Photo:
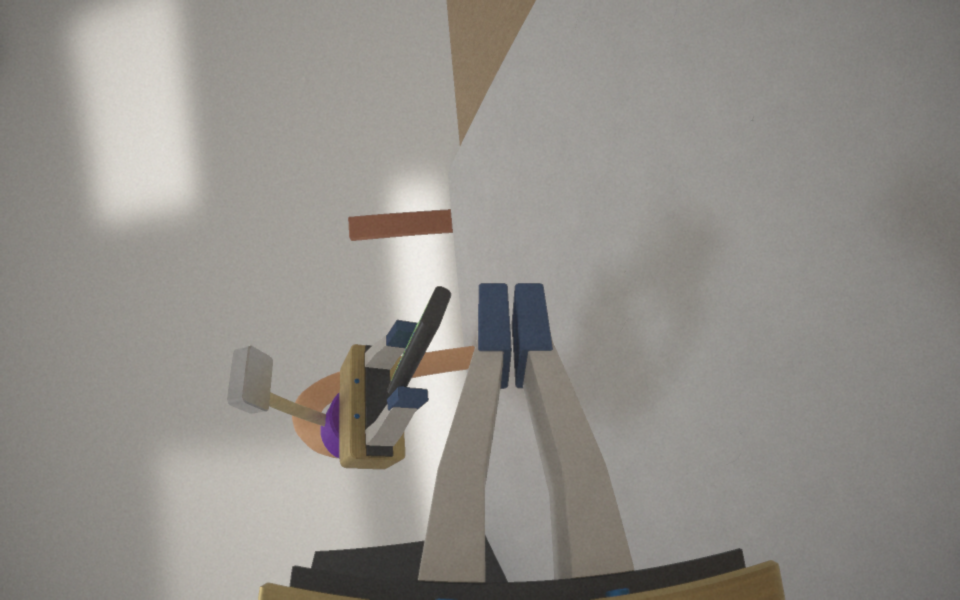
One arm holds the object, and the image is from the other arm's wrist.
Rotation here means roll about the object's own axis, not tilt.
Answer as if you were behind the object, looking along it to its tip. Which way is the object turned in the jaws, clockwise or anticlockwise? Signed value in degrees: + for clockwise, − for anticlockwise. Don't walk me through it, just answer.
-25
